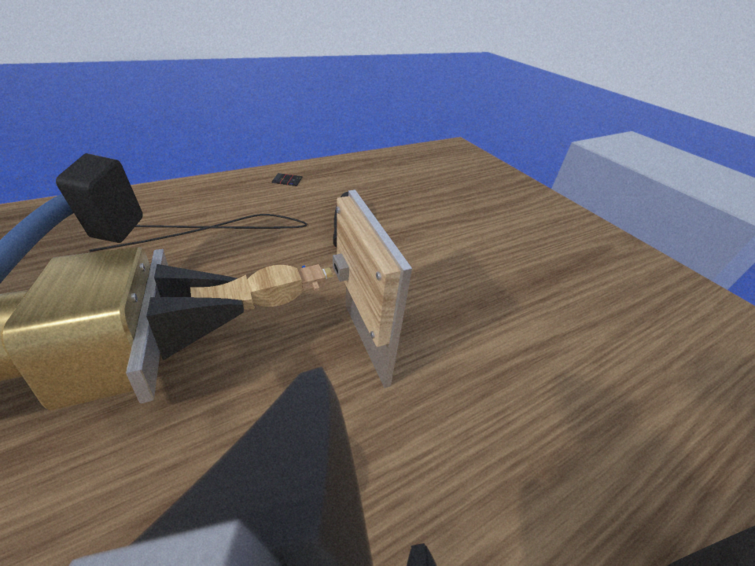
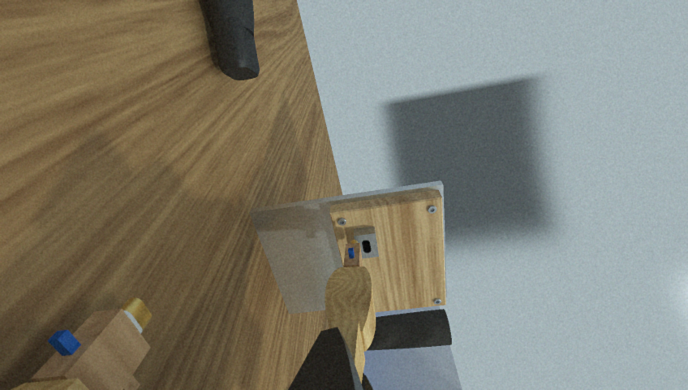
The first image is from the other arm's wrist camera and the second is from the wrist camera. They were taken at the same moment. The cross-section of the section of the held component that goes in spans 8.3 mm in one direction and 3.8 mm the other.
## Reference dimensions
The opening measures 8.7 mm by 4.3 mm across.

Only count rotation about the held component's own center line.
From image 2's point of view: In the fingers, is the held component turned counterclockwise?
no

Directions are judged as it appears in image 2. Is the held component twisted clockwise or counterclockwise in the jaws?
clockwise
